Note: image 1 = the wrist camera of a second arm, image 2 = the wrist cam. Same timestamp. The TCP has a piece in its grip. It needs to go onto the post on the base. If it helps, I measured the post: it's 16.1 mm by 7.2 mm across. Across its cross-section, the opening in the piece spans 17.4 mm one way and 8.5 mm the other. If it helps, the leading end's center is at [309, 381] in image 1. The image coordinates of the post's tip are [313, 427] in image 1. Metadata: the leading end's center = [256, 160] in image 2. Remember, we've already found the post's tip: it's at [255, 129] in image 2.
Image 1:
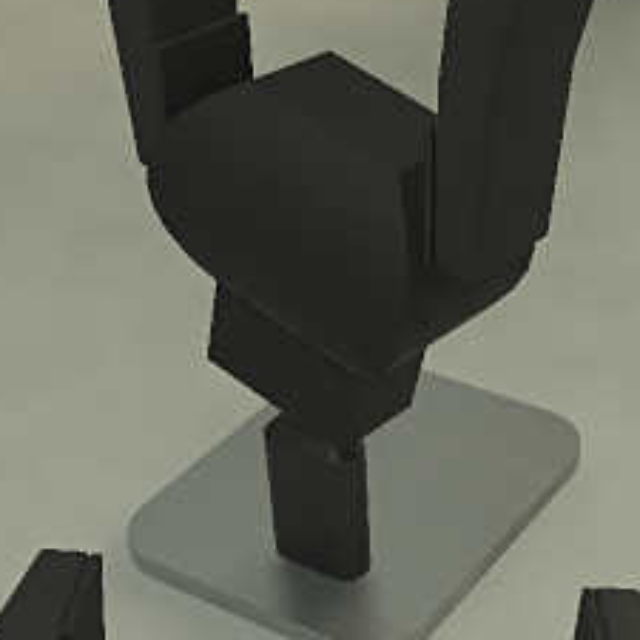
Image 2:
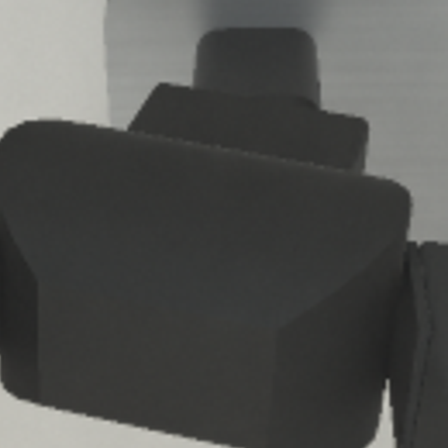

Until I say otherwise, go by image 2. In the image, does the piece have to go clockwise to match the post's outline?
No.
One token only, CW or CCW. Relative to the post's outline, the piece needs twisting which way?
CCW
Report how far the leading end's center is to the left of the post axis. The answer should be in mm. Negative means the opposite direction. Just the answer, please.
-0.2
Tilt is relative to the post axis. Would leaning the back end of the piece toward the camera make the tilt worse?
No
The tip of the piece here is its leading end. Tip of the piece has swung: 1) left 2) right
2
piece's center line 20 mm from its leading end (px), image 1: [333, 259]
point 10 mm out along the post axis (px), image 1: [308, 367]
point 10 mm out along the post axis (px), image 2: [254, 168]
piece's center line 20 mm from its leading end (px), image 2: [211, 252]
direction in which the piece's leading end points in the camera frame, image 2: [0.22, -0.53, 0.82]
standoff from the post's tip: 7.4 mm
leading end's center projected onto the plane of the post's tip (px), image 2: [257, 132]
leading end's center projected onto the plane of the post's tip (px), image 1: [312, 426]
